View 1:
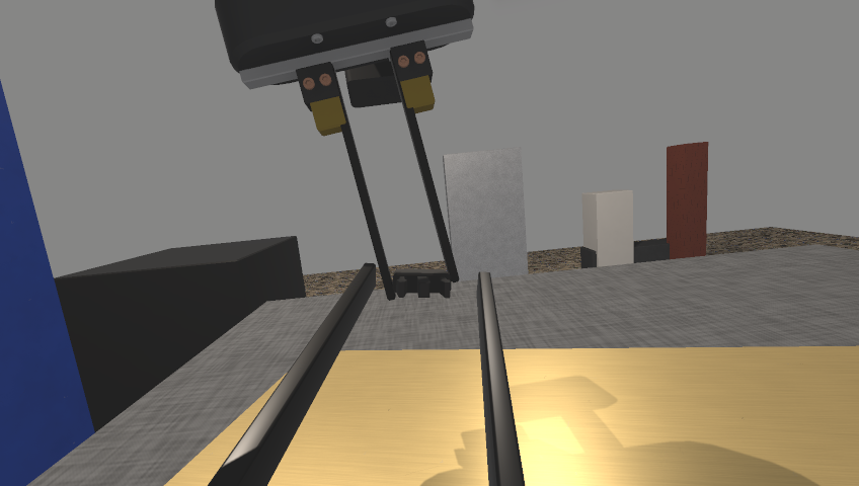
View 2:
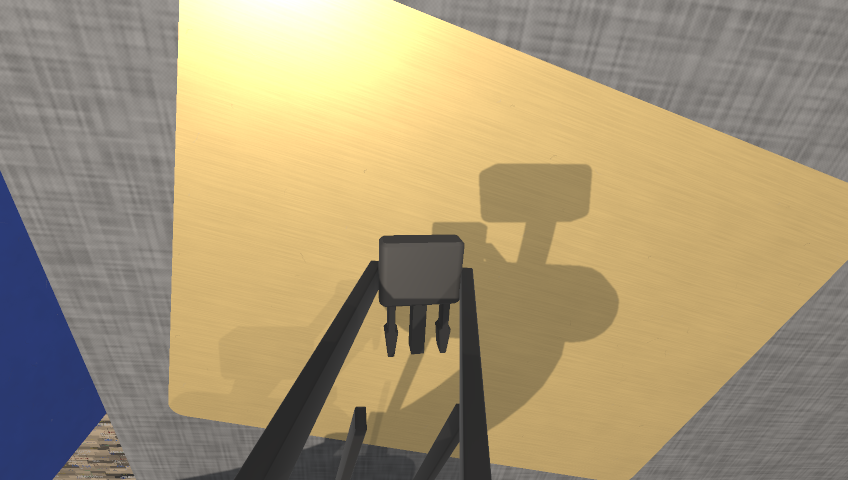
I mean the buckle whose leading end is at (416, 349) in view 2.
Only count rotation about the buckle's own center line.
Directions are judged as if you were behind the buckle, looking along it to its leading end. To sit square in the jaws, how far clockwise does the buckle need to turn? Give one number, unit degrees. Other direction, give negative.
16.1

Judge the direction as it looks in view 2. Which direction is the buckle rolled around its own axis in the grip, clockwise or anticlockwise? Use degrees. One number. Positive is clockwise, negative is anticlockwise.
-16.1

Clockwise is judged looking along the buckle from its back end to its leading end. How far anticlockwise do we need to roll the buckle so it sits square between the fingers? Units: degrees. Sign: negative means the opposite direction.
-16.1

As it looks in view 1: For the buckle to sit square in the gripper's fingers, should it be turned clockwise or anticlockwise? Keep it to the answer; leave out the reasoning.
Anticlockwise
